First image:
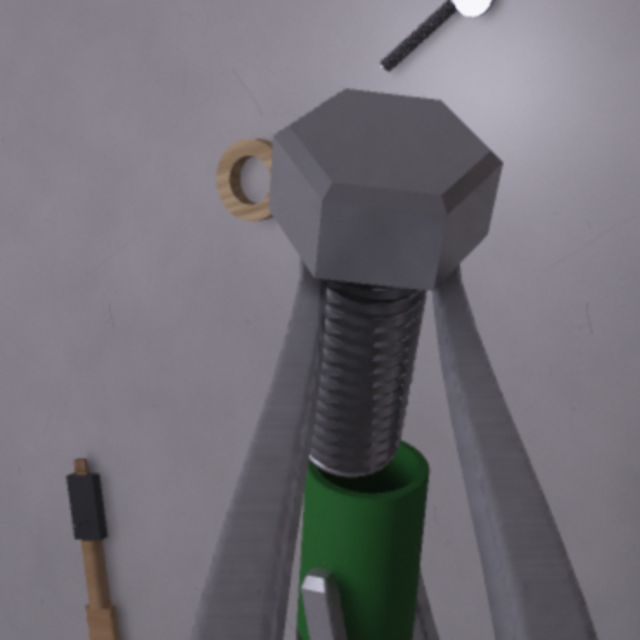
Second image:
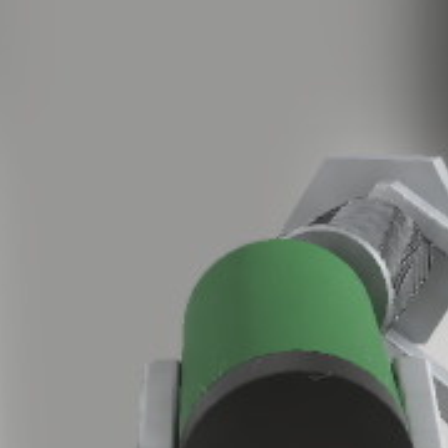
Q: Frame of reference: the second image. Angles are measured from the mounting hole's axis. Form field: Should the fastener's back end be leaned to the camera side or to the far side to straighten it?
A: The back end should be leaned 13.8° to the camera side.

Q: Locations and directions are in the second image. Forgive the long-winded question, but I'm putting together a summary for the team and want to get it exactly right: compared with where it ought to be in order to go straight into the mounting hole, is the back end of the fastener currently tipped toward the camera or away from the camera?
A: Away

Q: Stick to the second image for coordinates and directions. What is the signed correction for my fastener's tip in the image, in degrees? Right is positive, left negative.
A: 12.3°

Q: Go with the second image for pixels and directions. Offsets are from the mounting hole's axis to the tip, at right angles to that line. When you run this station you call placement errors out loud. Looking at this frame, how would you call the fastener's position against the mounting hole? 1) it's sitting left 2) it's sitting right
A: 2
